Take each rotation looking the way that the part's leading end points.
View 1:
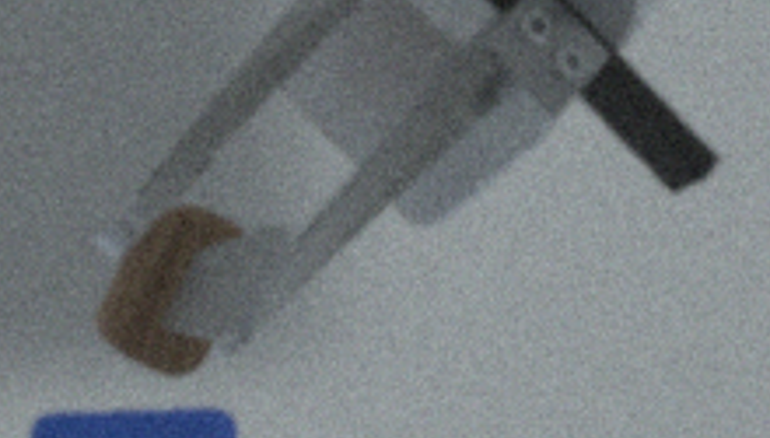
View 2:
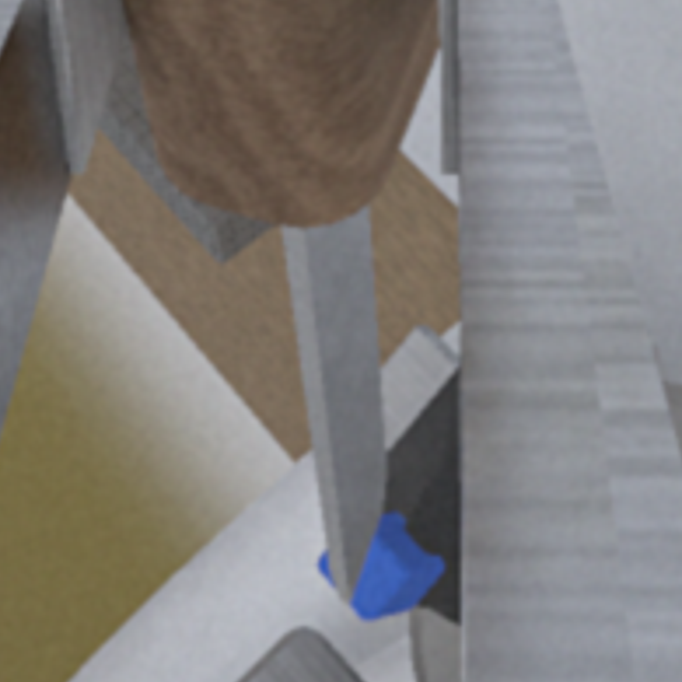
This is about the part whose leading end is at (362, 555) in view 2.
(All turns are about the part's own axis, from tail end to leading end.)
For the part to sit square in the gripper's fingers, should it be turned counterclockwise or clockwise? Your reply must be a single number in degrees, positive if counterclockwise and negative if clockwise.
17
